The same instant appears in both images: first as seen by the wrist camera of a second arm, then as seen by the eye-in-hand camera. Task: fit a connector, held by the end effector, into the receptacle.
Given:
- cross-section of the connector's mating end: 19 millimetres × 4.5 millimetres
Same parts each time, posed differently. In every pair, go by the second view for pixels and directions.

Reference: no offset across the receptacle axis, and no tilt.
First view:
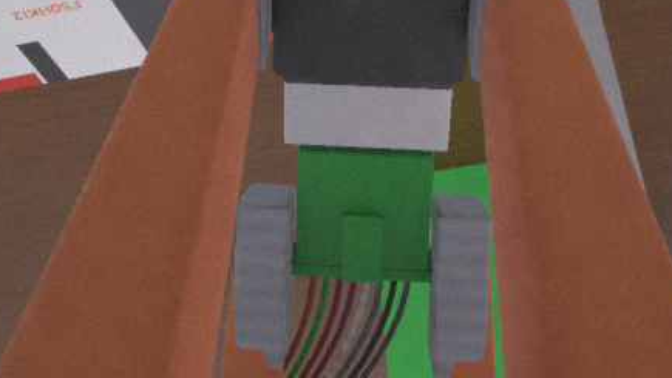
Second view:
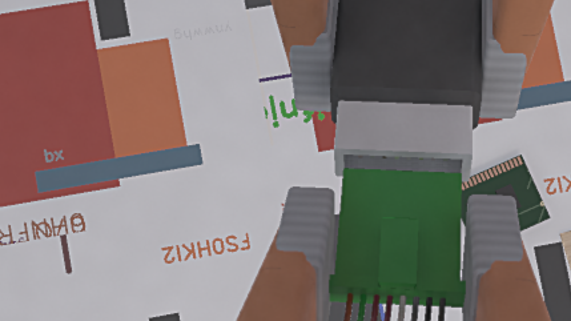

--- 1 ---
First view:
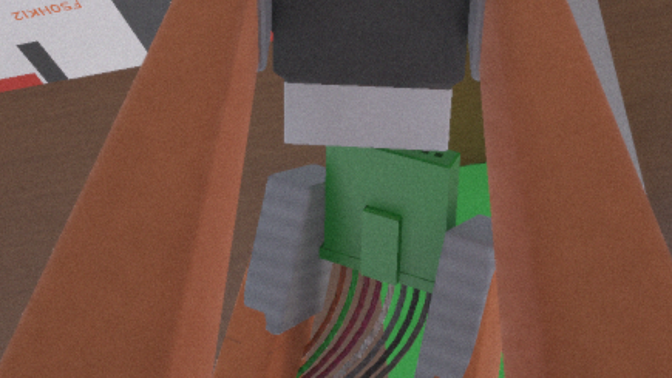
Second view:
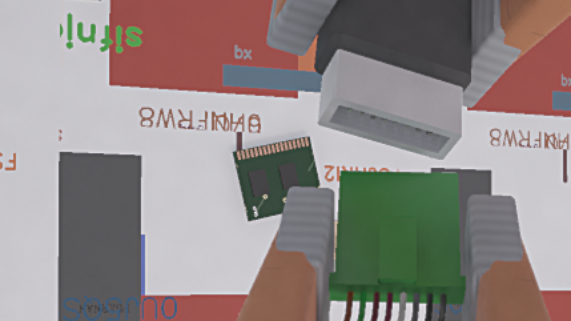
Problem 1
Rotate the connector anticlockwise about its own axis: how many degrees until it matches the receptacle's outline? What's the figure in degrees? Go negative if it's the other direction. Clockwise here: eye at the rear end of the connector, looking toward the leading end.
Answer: -22
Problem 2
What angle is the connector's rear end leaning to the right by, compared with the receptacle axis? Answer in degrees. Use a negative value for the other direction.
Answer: 1
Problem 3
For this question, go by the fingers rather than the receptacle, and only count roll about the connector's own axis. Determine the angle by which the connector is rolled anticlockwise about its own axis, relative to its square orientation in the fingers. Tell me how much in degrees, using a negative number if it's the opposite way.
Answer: 0
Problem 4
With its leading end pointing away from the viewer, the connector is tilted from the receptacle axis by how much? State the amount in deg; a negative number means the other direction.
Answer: 3
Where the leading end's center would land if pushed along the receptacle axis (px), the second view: [399, 152]

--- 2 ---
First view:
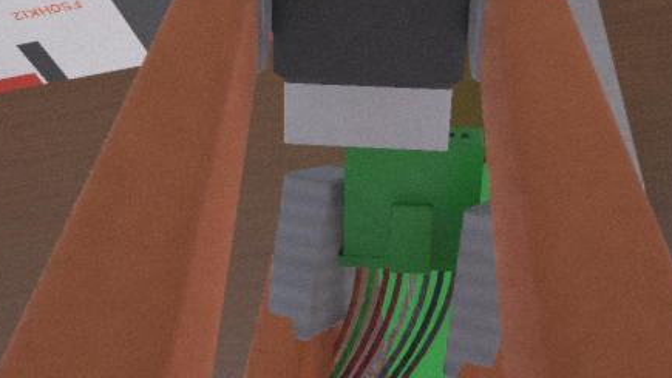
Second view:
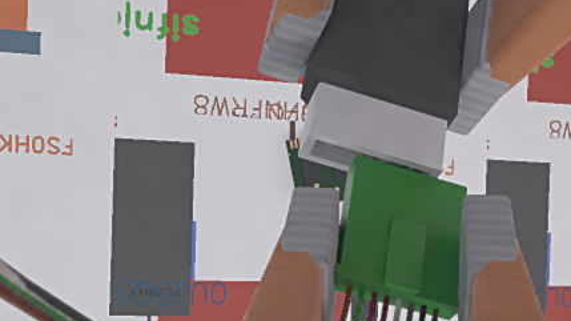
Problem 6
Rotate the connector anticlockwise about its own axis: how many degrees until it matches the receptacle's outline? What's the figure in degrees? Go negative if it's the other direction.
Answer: 0
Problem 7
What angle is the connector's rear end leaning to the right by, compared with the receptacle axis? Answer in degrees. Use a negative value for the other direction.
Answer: 0
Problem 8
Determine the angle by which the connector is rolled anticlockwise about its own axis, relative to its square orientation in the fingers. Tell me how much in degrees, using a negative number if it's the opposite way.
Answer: -19
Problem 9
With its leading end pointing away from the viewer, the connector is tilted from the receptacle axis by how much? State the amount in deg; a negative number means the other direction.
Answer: 0
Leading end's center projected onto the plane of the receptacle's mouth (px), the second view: [408, 175]

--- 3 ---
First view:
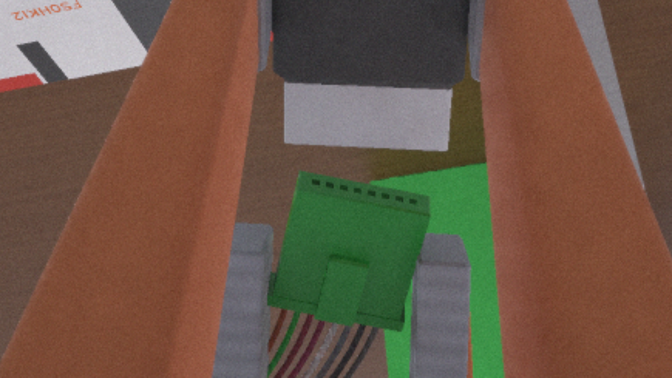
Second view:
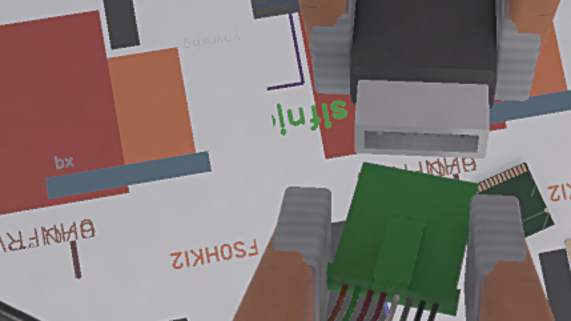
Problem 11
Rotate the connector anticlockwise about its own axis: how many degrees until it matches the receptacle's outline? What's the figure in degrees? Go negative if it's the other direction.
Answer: 0
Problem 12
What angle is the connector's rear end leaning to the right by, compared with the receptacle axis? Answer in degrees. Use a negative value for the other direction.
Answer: -10
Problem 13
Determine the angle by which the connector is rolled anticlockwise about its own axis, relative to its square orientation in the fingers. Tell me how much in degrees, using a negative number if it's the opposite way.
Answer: 0
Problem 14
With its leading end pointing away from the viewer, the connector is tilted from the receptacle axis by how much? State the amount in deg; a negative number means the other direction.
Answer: 0
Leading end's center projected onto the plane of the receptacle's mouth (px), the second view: [421, 135]

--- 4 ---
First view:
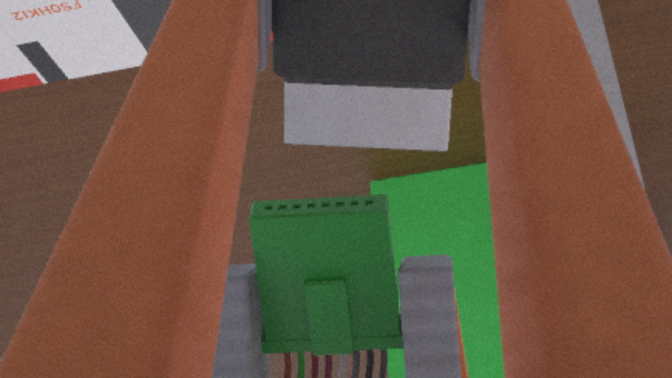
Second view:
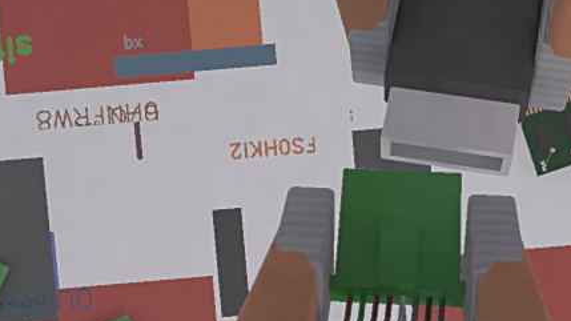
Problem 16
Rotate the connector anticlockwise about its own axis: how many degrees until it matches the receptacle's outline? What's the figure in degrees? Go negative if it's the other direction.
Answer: 0
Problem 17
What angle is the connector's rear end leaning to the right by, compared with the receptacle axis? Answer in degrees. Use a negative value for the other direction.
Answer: 7
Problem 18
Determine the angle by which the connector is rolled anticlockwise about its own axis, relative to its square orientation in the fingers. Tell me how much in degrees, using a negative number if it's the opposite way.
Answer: 0
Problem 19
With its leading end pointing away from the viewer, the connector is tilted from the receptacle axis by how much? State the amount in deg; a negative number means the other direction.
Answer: 8
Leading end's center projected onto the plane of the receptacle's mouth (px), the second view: [410, 132]
